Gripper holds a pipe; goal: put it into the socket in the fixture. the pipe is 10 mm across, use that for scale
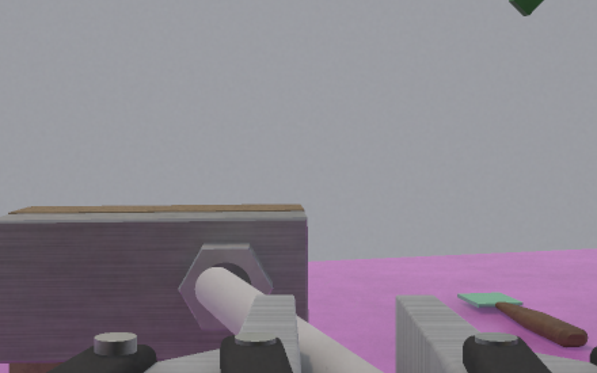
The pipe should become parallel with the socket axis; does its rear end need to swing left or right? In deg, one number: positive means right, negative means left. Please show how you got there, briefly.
Tip at (215, 288)
50 mm back along its center line: (278, 336)
If it were straight, that would be at (204, 333)
The difference has a component of 73.6 px right
At about 5.58 px/mm, that's 73.6 / 5.58 = 13.2 mm
Its rear end leans asin(13.2 / 50) = 15° that way, so its tip points left
=> -15

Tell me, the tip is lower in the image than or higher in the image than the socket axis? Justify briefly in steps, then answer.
Tip at (215, 288), socket at (225, 288)
Gap along the axis ≈ 7.2 mm
Pushed straight in, it lands at (217, 283)
Its miss has a component of 5.5 px toward the top of the picture
Scale that way ≈ 4.15 px/mm
Offset = 5.5 / 4.15 = 1.3 mm
=> higher

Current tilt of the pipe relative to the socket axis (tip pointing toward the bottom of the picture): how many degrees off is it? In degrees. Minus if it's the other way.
-1
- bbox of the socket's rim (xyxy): [199, 262, 251, 314]
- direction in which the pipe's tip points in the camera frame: [-0.29, -0.01, 0.96]
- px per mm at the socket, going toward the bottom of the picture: 4.2
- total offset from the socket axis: 2.4 mm
